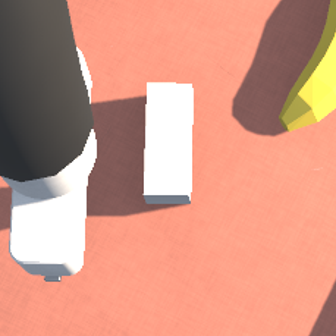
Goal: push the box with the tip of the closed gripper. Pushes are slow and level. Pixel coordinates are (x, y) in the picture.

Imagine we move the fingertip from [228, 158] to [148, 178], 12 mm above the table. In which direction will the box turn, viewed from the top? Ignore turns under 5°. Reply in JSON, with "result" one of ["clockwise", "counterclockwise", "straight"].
{"result": "clockwise"}

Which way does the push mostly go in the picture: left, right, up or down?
left
